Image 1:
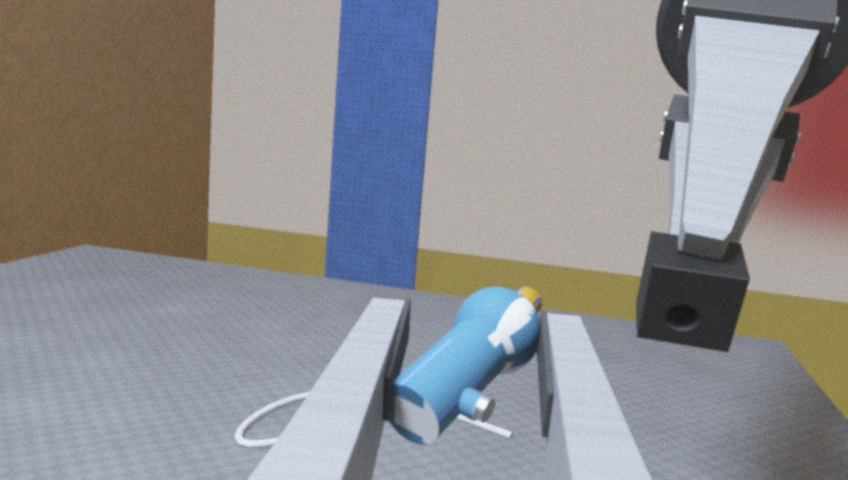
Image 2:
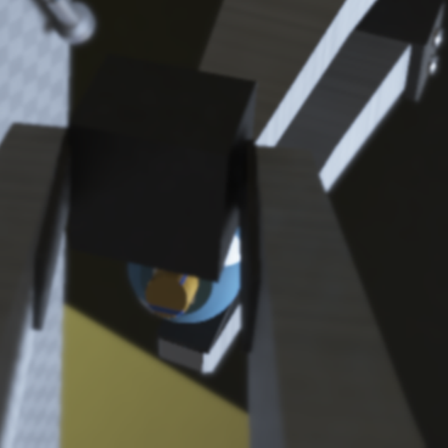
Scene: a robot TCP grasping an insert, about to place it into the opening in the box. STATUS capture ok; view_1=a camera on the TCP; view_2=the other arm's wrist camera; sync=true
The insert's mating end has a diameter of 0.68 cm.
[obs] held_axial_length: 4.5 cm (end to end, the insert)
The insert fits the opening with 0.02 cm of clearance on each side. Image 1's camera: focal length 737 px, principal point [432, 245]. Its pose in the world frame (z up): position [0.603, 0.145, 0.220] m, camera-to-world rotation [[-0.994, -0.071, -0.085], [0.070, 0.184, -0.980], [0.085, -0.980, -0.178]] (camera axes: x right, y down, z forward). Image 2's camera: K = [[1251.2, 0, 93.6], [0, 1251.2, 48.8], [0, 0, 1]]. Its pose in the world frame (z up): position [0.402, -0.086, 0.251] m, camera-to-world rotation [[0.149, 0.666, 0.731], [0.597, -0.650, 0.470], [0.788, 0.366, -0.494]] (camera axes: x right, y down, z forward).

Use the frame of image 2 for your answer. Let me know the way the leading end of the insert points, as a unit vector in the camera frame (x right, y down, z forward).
[-0.27, 0.19, -0.94]

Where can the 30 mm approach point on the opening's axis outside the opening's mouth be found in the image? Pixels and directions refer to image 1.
[690, 406]

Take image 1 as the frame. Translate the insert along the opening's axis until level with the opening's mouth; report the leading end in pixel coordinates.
[531, 290]

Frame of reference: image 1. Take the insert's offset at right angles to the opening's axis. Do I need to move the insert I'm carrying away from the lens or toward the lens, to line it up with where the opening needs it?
I need to move it away from the lens.

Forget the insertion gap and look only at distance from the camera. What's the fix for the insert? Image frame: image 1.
Move it away from the camera.

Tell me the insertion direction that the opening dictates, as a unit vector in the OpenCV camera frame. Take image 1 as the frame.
[0.23, -0.47, 0.85]

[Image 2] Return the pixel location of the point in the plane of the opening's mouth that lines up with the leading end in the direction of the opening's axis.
[159, 315]

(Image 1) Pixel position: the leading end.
[529, 299]

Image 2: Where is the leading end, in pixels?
[166, 297]

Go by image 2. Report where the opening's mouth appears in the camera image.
[161, 133]

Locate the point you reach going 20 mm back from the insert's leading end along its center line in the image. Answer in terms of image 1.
[482, 344]

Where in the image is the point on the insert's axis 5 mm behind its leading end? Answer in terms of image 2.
[173, 285]

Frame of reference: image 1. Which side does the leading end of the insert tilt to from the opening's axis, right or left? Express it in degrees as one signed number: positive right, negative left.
22

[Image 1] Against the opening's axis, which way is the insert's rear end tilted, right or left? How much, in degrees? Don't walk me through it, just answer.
Left, 22°

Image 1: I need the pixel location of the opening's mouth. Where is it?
[682, 317]

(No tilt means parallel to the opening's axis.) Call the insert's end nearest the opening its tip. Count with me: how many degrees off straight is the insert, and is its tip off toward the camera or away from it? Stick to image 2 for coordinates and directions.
21 degrees, toward the camera.
